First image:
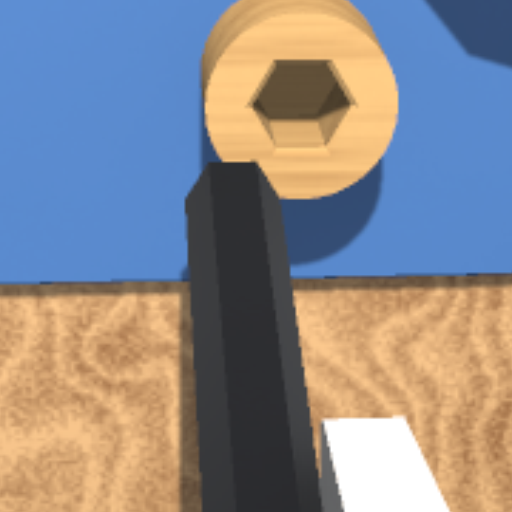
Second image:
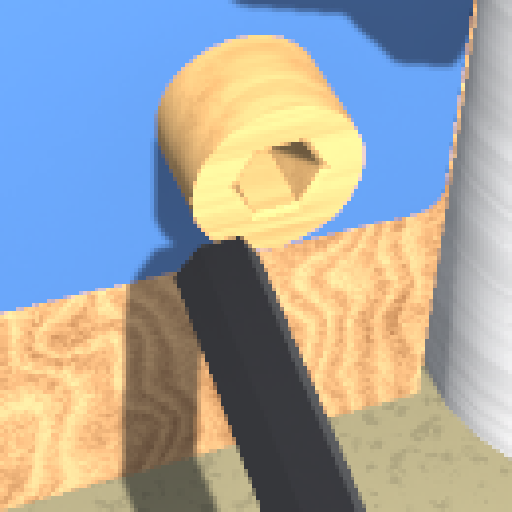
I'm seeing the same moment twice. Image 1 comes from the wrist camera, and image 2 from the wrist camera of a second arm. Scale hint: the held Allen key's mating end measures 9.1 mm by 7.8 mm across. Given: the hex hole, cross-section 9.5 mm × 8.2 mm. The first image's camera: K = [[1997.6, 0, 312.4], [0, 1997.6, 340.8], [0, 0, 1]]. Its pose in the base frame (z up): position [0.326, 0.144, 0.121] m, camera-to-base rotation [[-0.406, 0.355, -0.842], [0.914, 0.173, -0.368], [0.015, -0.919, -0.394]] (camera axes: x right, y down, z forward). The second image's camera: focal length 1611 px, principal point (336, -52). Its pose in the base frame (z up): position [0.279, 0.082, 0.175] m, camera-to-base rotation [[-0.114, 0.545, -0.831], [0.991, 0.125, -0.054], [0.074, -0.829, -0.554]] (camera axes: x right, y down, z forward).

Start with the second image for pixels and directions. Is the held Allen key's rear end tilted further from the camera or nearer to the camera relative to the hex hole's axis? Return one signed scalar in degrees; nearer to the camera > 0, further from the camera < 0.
-8.0
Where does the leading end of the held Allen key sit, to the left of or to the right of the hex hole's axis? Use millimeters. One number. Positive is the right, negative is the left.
-9
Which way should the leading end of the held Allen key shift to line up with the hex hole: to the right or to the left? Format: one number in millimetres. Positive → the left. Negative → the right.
-9
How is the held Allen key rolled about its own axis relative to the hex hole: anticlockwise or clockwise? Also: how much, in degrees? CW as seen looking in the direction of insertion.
0.0 deg
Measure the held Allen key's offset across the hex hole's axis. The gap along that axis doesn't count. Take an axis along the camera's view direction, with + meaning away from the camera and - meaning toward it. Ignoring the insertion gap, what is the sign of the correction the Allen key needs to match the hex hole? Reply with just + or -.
-
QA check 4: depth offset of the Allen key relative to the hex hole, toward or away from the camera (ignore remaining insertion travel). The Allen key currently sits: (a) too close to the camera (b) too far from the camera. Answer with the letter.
b
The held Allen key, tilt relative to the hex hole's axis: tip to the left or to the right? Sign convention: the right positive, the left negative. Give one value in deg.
3.7
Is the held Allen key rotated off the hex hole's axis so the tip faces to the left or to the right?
Right
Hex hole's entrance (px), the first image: (302, 107)
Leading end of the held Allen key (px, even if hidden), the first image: (232, 195)
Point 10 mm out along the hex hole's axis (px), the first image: (311, 139)
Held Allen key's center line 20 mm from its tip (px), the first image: (242, 303)
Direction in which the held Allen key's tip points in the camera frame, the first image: [-0.08, -0.53, 0.84]
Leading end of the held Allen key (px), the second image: (215, 262)
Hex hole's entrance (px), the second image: (279, 180)
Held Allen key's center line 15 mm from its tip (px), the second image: (265, 388)
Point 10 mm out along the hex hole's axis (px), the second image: (318, 248)
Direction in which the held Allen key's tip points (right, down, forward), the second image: [-0.36, -0.66, 0.66]
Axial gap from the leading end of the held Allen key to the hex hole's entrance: 1 mm
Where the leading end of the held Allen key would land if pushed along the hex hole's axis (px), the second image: (213, 257)
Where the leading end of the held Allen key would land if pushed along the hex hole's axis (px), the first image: (231, 193)
